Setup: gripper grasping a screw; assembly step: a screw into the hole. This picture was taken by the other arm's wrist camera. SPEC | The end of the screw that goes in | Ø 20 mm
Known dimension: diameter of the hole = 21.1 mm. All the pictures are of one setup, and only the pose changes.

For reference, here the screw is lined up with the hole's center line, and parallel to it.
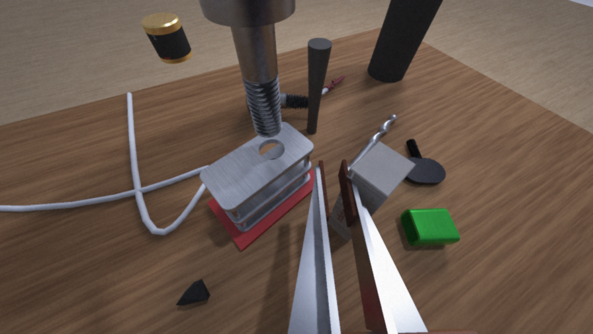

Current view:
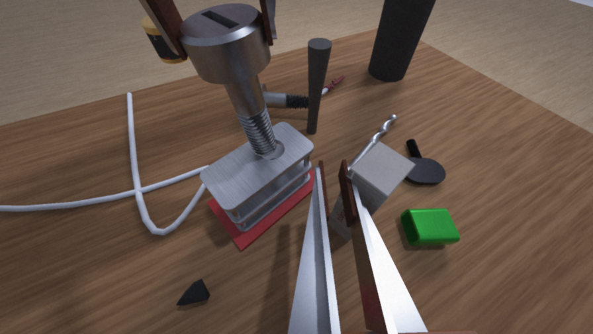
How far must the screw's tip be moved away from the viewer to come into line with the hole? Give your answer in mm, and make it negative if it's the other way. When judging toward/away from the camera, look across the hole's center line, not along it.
-2.1
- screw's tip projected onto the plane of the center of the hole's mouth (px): (265, 148)

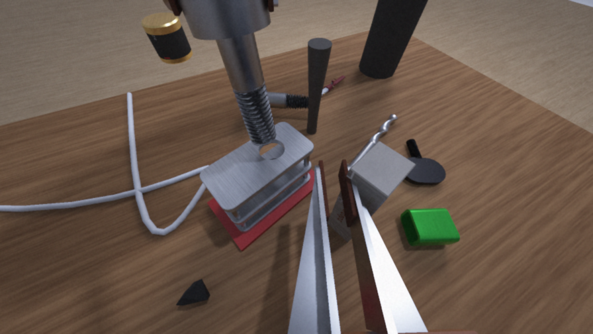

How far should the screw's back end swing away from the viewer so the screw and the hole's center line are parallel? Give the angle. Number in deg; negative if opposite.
-9
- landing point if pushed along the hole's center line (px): (265, 149)

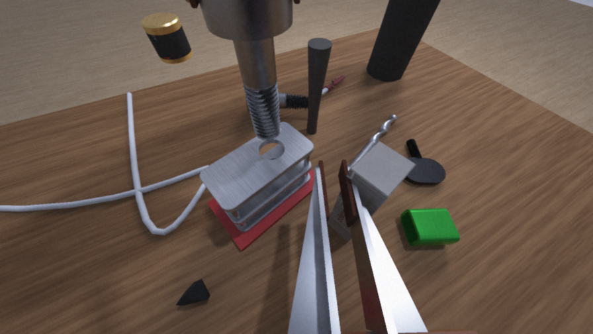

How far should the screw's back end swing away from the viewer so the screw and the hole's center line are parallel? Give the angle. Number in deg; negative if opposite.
0

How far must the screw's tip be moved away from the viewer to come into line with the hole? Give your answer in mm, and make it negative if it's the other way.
-3.0
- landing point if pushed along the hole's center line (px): (270, 146)

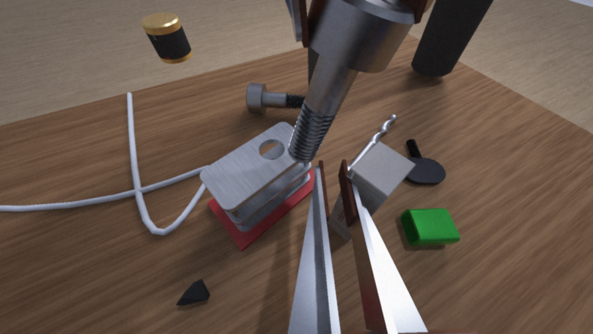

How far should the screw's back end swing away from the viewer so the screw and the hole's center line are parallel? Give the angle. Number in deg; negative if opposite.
-2

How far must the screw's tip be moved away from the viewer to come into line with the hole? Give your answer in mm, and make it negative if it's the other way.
17.8
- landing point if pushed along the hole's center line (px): (300, 165)

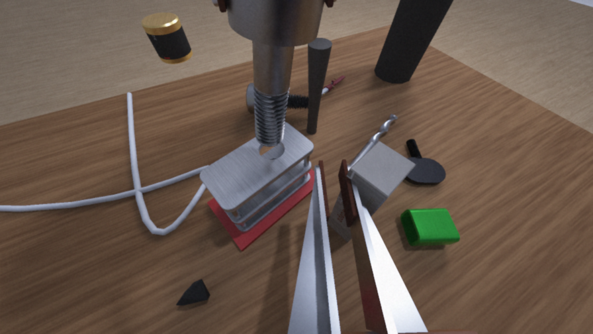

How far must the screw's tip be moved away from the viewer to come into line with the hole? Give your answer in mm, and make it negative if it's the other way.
4.3
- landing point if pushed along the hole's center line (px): (271, 153)

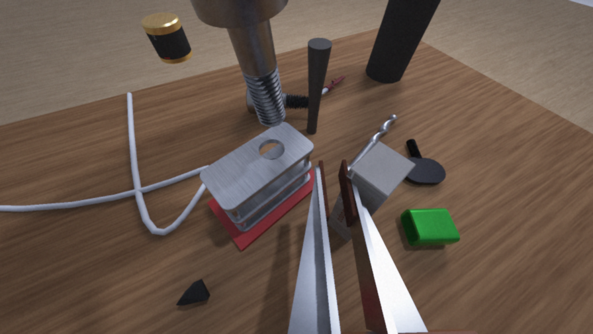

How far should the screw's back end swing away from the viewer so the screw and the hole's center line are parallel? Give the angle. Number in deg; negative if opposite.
6

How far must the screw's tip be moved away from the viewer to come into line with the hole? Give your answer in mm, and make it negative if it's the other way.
-7.5
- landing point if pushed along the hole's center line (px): (275, 141)

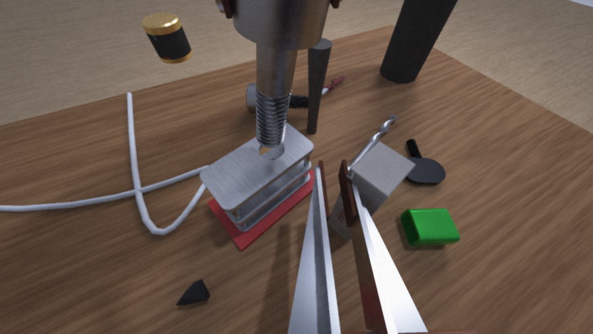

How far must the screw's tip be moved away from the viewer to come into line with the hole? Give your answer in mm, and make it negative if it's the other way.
4.6
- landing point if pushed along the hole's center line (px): (272, 153)
